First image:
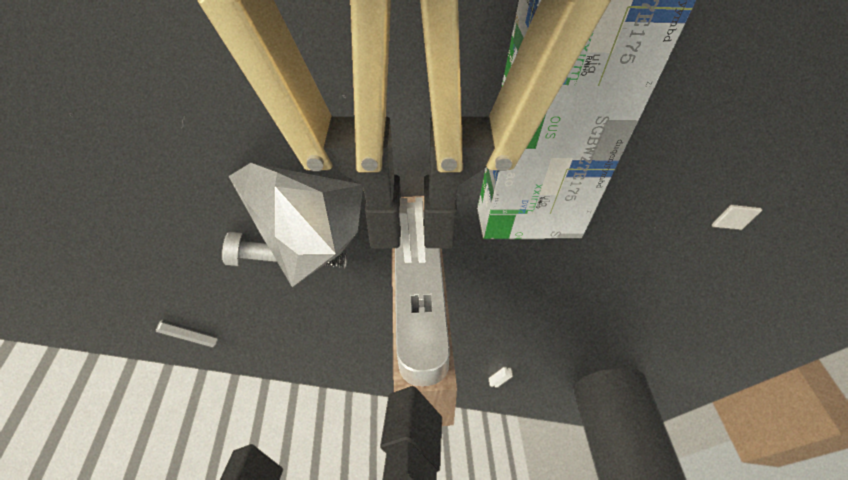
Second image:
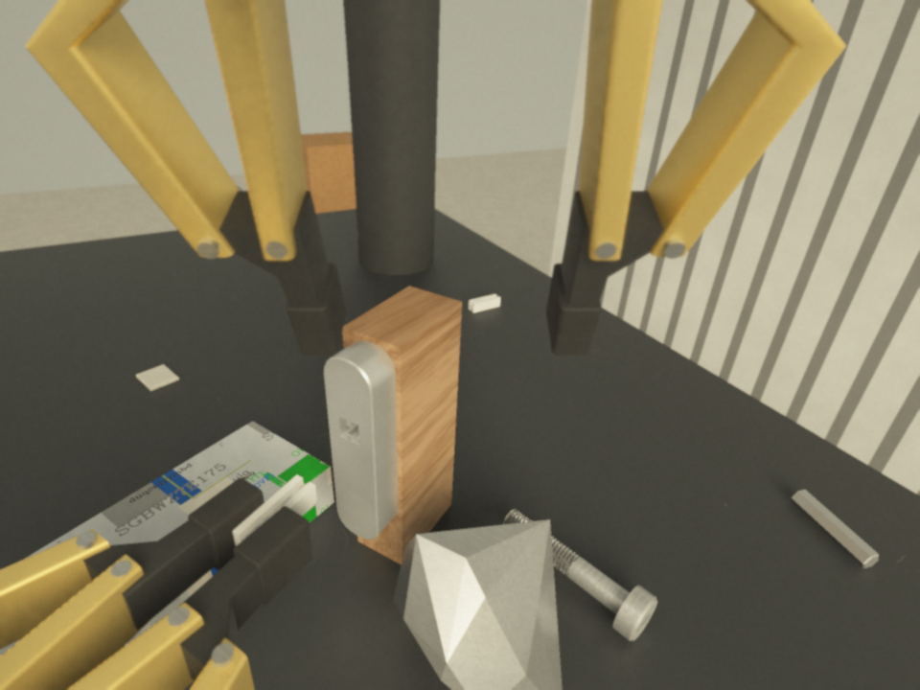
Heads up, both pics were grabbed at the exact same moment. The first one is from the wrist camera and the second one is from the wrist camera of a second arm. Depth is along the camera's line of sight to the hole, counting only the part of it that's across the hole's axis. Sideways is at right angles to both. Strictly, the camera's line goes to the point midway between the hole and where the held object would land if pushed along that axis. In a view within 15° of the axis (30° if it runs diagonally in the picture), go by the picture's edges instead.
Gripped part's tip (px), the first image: x=415, y=254
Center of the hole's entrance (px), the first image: x=421, y=303
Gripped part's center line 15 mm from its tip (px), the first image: x=412, y=227
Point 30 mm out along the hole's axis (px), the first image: x=419, y=256
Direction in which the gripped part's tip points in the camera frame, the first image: [0.04, 0.67, 0.74]
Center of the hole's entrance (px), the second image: x=348, y=430
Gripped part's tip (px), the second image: x=306, y=488
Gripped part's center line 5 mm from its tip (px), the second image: x=295, y=498
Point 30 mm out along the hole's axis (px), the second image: x=284, y=484
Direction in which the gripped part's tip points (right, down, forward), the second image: [0.49, -0.44, 0.75]
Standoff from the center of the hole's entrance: 23.0 mm
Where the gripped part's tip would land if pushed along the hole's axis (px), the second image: x=353, y=447
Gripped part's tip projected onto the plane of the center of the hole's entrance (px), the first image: x=417, y=289
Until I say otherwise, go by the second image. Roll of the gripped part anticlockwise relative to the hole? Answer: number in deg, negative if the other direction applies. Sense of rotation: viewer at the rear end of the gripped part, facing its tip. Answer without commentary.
-3
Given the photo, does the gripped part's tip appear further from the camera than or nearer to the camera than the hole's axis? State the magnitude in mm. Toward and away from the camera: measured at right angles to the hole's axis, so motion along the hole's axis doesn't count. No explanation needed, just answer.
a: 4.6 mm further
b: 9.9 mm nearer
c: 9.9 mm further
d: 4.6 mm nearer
a
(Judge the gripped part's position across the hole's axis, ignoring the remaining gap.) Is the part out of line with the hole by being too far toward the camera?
No
